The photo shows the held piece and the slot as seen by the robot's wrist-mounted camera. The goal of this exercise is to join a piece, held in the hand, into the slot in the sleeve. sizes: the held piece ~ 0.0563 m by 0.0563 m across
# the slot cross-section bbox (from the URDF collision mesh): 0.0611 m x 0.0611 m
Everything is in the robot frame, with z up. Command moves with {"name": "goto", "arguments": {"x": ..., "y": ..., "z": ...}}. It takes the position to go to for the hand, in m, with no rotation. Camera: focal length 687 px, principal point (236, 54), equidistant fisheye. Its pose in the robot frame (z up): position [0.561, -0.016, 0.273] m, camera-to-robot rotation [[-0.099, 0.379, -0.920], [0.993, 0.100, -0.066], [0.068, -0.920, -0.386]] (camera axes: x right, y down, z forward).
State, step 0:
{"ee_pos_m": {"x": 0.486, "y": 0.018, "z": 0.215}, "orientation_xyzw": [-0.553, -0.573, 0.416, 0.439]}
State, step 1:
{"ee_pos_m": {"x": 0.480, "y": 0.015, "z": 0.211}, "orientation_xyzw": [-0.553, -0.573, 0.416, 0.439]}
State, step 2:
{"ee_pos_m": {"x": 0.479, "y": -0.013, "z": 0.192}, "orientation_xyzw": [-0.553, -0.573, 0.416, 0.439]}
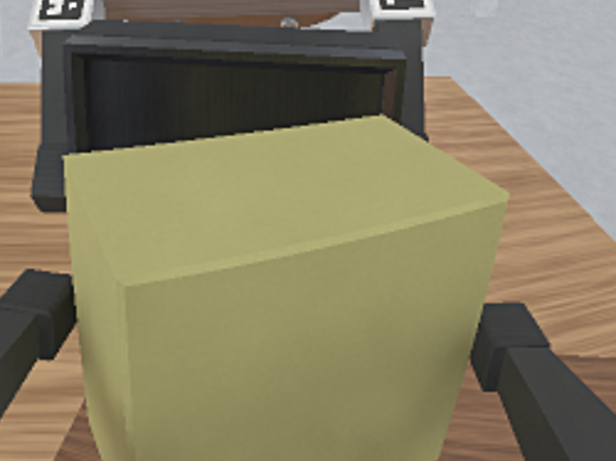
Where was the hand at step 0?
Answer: {"x": 0.486, "y": 0.018, "z": 0.215}
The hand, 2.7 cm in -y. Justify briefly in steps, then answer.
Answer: Now at {"x": 0.479, "y": -0.013, "z": 0.192}
Move by {"x": 0.000, "y": -0.027, "z": 0.000}
x: 0.479 + 0.000 = 0.479
y: -0.013 - 0.027 = -0.040
z: 0.192 + 0.000 = 0.192
=> {"name": "goto", "arguments": {"x": 0.479, "y": -0.040, "z": 0.192}}
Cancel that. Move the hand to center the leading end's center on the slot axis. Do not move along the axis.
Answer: {"name": "goto", "arguments": {"x": 0.479, "y": -0.016, "z": 0.192}}
